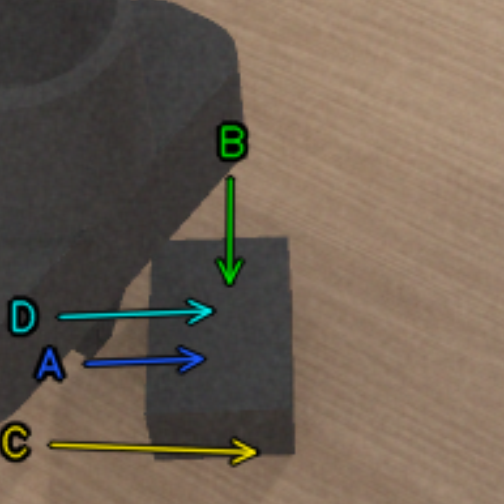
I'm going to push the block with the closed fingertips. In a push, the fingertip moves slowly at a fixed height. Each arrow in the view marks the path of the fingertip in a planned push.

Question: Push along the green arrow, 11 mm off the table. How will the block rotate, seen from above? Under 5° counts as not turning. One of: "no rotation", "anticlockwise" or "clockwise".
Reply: no rotation
